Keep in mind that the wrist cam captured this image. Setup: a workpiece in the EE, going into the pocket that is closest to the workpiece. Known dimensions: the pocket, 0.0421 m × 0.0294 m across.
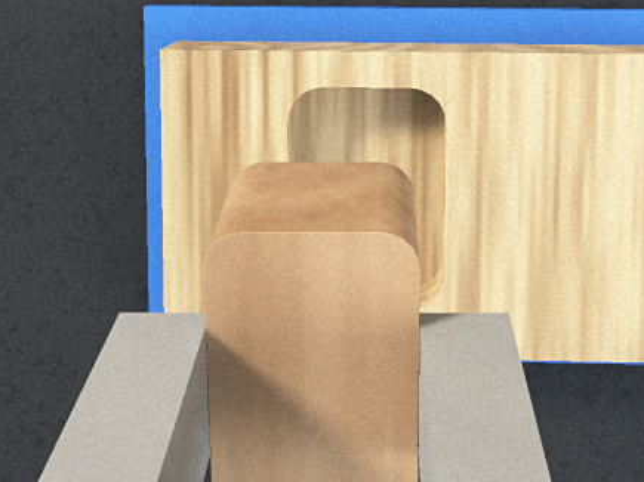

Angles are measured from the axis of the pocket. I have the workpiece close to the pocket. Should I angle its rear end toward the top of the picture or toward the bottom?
Top

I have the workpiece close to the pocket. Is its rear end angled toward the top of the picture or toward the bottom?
Bottom

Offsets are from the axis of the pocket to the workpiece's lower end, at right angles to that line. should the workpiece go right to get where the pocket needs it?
yes

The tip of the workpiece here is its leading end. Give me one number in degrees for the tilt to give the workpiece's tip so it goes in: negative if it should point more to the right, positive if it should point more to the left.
-2°
